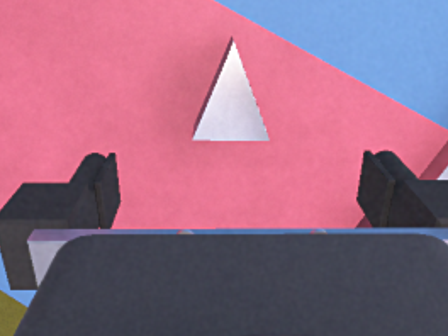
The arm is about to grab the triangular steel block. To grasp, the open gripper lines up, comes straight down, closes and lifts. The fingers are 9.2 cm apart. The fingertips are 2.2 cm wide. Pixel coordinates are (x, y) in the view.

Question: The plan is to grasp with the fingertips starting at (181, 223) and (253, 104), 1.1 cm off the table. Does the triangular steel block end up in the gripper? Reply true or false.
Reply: false
